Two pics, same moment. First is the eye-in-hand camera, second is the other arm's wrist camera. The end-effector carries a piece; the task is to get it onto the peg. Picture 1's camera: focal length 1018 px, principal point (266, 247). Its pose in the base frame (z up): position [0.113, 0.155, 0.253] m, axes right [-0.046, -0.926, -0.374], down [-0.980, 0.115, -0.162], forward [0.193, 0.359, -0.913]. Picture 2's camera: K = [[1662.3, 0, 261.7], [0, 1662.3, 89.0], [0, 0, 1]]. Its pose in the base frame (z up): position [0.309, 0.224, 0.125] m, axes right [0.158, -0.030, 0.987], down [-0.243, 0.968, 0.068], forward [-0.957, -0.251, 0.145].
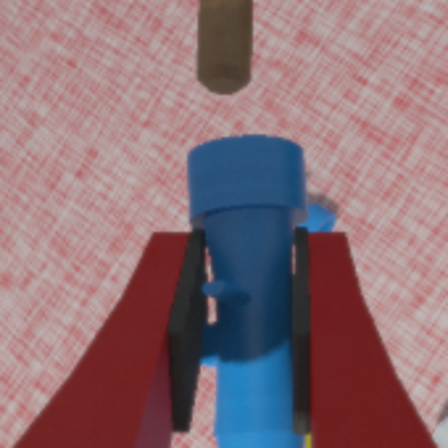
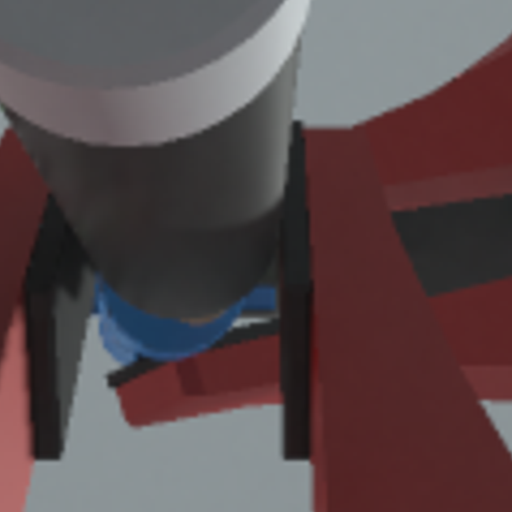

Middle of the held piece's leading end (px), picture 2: (174, 278)
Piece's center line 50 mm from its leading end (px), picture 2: (142, 323)
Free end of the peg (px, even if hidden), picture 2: (196, 288)
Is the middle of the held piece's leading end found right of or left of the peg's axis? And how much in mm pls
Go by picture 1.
Right, 2.9 mm
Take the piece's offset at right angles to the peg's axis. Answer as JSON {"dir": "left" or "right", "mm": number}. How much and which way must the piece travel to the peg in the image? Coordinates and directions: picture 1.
{"dir": "left", "mm": 2.9}
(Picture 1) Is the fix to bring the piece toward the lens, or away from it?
Toward the lens, 1.5 mm.
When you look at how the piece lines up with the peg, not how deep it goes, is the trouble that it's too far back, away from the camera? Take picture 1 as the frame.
Yes
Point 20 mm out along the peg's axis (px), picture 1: (219, 238)
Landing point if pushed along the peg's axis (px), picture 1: (246, 92)
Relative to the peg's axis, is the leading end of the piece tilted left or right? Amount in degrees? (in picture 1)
Left, 4°
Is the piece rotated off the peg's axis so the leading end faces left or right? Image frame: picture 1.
Left
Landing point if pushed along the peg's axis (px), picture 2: (170, 265)
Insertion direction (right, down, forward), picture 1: [0.01, -0.95, 0.33]
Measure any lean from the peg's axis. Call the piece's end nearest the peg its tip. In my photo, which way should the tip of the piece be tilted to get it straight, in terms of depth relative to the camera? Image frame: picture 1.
Away from the camera
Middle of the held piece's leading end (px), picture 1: (245, 153)
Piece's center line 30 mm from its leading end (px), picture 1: (258, 399)
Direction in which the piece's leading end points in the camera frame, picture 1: [-0.06, -0.97, 0.22]
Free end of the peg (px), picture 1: (223, 86)
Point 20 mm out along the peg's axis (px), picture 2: (202, 314)
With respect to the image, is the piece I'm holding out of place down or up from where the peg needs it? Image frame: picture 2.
up
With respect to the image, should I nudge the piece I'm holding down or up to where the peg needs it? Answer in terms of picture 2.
down
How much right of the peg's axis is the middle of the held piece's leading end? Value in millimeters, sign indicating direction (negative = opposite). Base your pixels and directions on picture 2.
-2.5
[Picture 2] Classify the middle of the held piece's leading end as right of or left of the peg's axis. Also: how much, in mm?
Left, 2.5 mm
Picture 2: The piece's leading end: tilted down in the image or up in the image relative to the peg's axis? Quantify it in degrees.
Down, 1°
